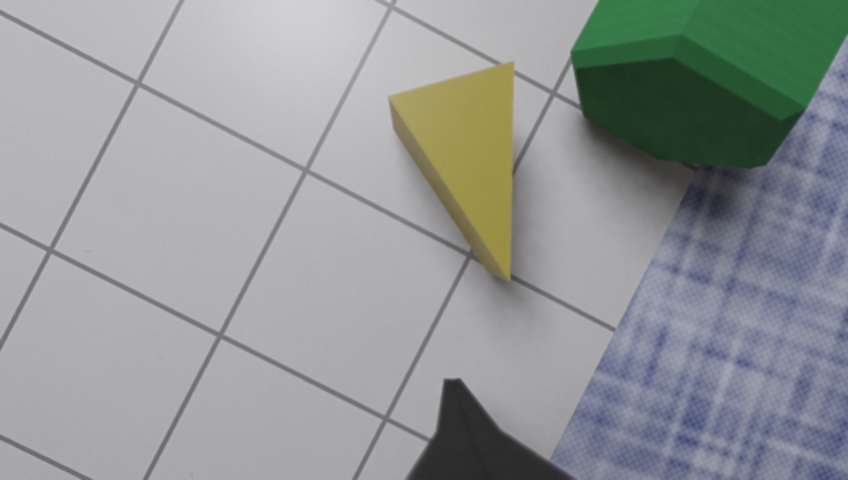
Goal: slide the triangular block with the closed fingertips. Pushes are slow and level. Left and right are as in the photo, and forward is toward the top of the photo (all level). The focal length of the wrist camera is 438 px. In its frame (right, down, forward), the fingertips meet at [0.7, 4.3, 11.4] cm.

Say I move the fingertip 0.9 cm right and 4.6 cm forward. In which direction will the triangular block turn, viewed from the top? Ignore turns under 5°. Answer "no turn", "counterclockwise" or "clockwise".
counterclockwise
